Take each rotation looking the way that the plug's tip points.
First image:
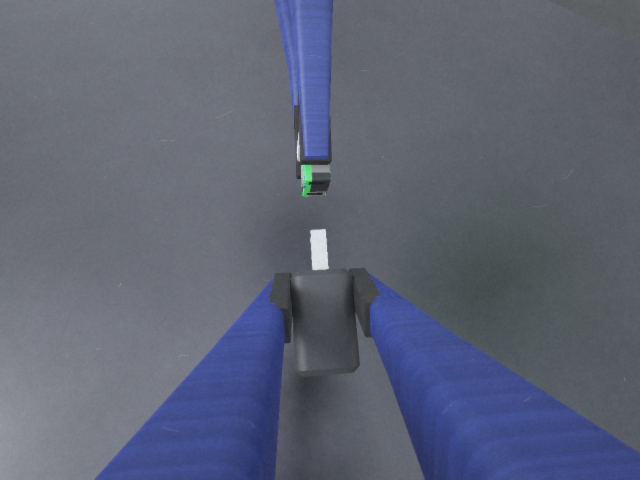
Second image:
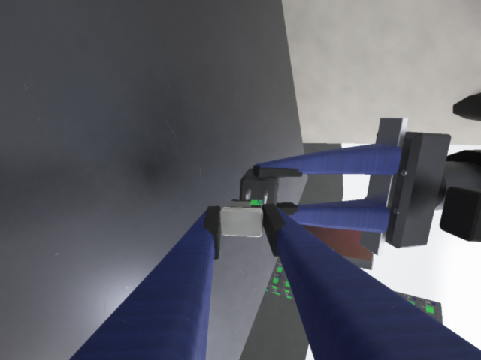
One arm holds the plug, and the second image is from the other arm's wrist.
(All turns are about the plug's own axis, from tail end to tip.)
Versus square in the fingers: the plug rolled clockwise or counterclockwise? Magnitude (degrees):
0°
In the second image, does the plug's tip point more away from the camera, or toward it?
Toward
